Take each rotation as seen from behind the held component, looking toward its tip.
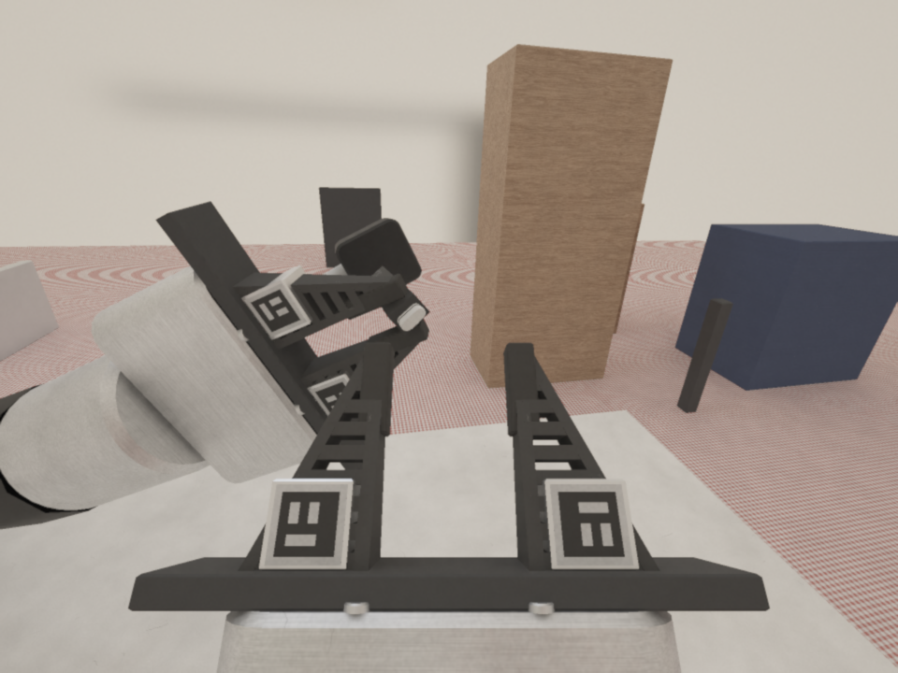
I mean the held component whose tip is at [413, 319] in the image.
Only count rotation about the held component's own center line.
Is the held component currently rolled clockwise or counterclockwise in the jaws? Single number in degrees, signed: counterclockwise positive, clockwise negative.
-14

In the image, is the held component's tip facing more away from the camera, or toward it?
Toward

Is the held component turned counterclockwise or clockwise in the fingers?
Clockwise
